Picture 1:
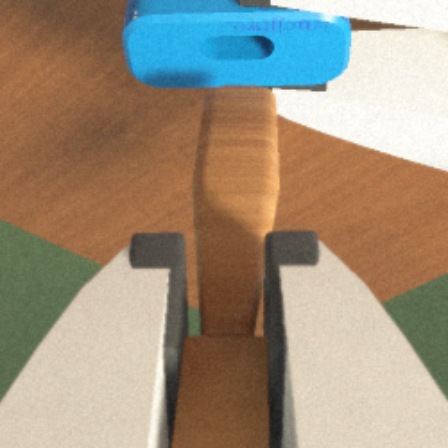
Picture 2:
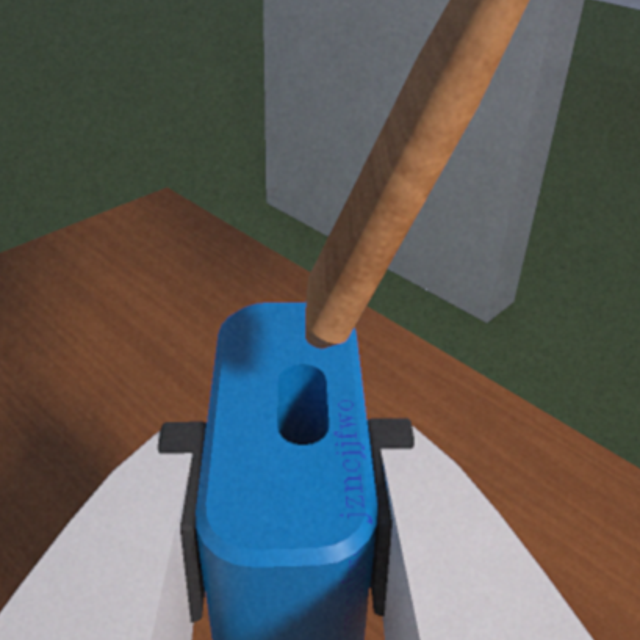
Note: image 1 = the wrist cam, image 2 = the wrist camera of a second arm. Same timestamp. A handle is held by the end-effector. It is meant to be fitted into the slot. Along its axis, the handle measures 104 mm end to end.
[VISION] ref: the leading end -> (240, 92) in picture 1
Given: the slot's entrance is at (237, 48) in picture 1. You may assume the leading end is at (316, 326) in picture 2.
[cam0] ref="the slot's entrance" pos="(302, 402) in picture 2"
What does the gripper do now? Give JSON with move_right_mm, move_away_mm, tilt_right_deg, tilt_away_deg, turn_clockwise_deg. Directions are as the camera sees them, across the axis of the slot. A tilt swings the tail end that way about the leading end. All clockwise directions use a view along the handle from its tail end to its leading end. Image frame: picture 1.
{"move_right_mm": -0.9, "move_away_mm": 2.0, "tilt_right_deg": 1, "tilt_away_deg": 22, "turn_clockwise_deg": -2}
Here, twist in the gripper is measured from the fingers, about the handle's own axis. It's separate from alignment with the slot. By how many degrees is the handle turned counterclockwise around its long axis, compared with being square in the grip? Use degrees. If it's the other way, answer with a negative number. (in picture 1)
0
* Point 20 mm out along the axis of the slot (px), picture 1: (236, 111)
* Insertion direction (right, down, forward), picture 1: [-0.02, -0.73, 0.68]
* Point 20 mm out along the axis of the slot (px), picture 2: (303, 301)
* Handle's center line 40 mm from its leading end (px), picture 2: (449, 74)
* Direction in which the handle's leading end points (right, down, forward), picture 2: [-0.39, 0.77, 0.51]
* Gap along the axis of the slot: 16.2 mm
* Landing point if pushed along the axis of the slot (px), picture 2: (315, 406)
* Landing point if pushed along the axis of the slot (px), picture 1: (241, 42)
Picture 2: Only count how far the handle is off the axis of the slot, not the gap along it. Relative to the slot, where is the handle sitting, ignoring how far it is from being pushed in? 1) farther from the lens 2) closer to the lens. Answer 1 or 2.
2
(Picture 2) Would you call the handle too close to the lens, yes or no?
Yes
